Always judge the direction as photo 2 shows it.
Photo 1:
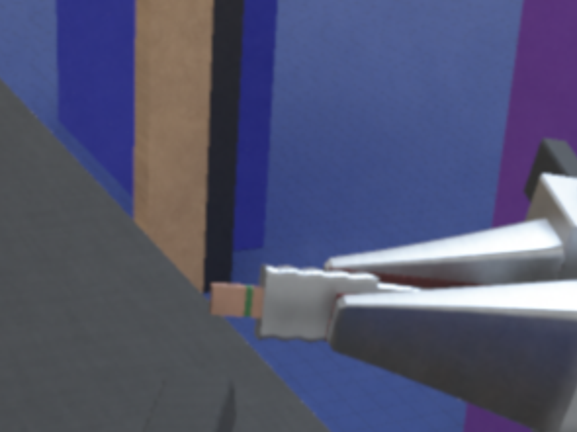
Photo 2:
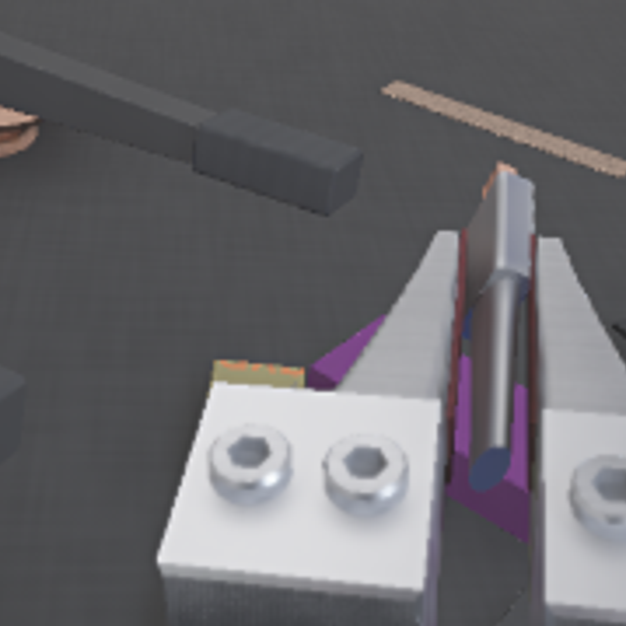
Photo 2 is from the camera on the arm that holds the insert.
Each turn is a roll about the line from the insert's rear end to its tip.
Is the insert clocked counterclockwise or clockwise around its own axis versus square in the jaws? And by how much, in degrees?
23° clockwise
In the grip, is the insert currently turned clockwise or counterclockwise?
clockwise
